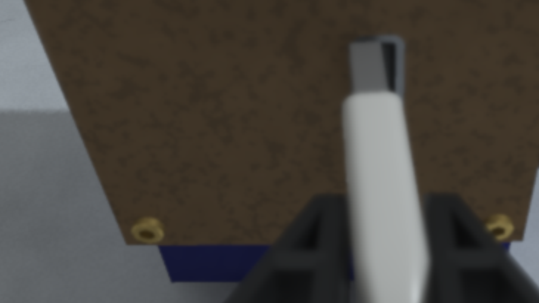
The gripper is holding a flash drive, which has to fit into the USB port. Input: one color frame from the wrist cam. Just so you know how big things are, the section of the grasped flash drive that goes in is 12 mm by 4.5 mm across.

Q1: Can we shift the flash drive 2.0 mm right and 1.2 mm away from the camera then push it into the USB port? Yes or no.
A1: No. Swing the flash drive's tail end 5.4° left, pivoting on its leading end. Then make that move, and slide it straight in.
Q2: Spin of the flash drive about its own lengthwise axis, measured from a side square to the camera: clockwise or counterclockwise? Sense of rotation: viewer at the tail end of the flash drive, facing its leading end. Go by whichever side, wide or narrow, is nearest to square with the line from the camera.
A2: clockwise
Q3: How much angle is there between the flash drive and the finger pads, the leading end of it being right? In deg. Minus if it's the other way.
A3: -5.4
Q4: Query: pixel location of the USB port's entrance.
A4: (379, 75)
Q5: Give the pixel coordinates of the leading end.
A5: (365, 74)
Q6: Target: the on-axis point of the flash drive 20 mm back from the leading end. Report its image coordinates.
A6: (377, 176)
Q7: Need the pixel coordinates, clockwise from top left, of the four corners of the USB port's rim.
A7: (361, 41), (396, 41), (395, 106), (363, 106)
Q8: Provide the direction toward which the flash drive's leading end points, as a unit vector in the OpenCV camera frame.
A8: [-0.11, -0.68, 0.73]
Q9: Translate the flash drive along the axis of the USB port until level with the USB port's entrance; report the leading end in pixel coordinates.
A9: (365, 68)
